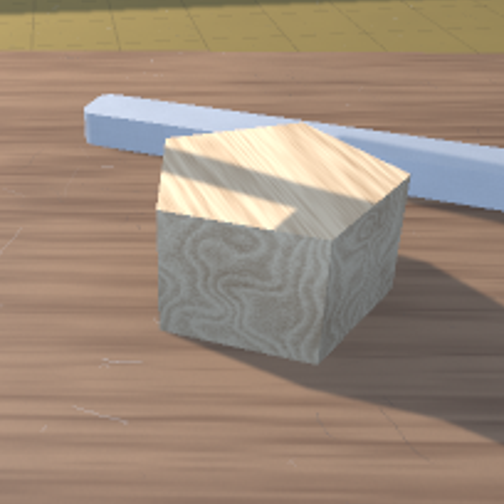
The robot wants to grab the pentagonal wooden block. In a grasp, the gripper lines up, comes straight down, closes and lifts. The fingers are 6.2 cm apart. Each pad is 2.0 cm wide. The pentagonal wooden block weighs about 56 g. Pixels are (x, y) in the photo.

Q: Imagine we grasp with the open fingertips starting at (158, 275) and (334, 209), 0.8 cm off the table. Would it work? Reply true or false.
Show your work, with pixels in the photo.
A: Way in: a finger hits the pentagonal wooden block at (174, 202).
Answer: false
